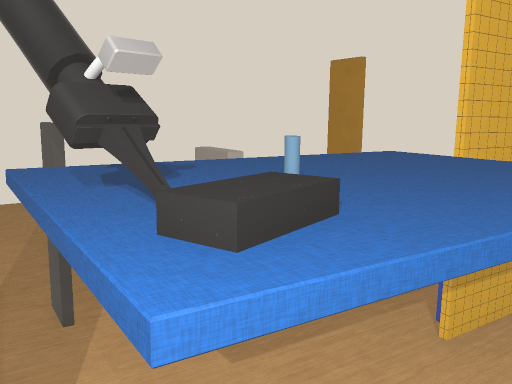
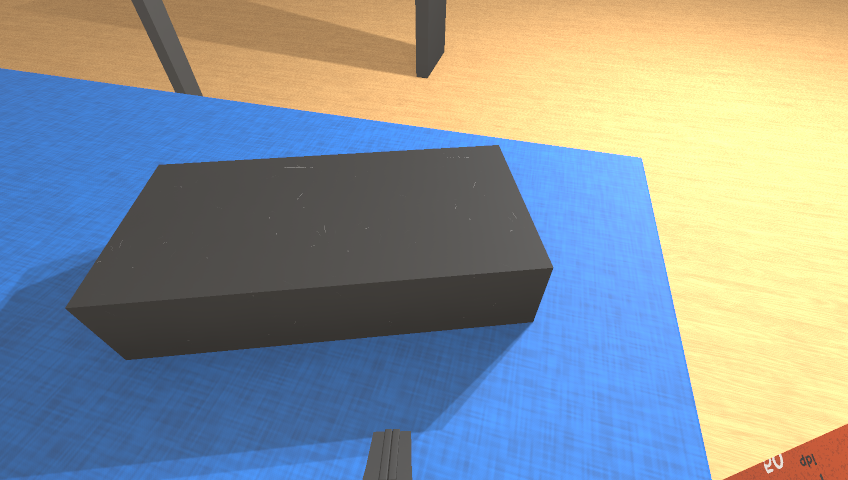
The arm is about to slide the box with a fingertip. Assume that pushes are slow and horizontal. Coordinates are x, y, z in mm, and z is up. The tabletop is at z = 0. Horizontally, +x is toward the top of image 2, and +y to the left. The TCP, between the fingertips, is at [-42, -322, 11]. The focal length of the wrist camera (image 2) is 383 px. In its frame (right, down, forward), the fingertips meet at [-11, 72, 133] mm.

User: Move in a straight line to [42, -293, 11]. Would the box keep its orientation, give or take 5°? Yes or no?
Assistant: Yes

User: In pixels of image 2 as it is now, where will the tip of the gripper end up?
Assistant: [345, 263]

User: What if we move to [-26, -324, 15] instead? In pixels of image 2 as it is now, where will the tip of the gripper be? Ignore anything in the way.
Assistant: [399, 396]

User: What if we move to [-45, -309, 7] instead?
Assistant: [355, 458]

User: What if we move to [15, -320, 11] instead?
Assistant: [395, 307]

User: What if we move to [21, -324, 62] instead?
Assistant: [398, 216]
